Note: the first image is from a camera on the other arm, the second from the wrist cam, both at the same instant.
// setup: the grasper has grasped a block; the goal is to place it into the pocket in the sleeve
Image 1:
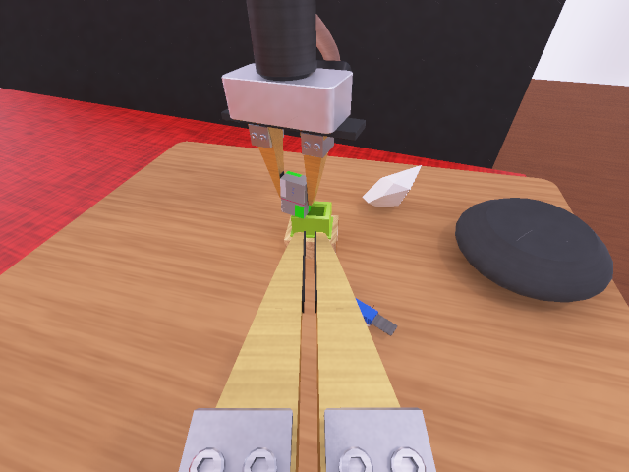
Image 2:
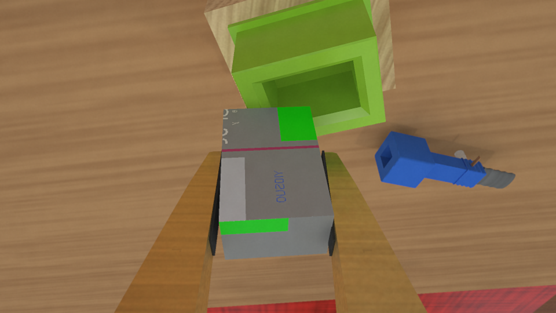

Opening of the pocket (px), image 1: (311,209)
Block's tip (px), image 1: (295,211)
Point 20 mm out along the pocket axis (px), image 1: (311,191)
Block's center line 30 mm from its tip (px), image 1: (295,183)
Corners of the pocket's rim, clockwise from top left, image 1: (300,203), (325,205), (323,215), (298,213)
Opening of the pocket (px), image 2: (313,99)
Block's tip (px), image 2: (267,128)
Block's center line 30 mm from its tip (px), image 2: (274,217)
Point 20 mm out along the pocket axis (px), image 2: (319,154)
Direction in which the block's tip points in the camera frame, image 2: [-0.08, -0.70, 0.71]
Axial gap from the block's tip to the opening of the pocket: 1.1 mm
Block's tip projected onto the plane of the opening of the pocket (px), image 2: (267,125)
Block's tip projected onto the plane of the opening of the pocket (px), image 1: (295,211)
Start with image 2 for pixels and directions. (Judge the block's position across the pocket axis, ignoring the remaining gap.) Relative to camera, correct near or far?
Near
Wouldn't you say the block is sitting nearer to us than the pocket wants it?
No
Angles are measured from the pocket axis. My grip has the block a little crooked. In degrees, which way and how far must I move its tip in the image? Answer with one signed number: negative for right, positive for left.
-4.0°
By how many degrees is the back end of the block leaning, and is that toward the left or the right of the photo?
4.0°, toward the right.
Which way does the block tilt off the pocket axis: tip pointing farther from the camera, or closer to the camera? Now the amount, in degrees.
Farther, 1.1°
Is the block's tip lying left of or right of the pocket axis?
Left
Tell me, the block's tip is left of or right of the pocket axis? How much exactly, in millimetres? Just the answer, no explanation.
Left, 12.7 mm
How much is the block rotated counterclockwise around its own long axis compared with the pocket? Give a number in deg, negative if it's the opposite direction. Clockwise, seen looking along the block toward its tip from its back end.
-17.0
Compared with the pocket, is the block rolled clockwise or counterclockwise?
Clockwise
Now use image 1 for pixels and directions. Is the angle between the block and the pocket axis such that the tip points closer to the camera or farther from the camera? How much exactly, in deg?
Farther, 0.6°
